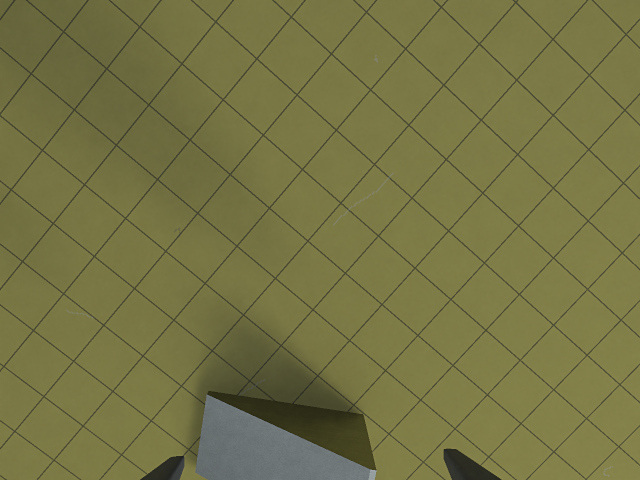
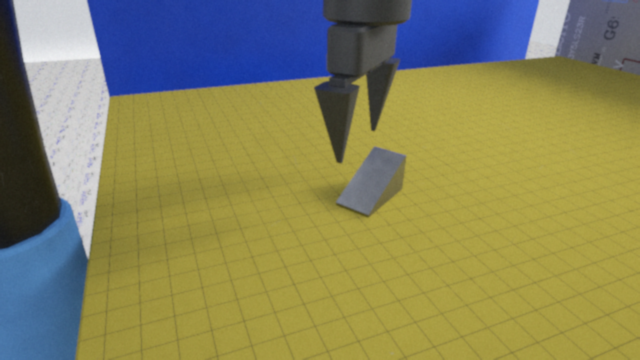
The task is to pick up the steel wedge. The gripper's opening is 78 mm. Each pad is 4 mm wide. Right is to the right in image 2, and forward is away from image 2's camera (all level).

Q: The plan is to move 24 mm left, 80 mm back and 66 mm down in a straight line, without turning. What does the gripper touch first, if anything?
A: The steel wedge
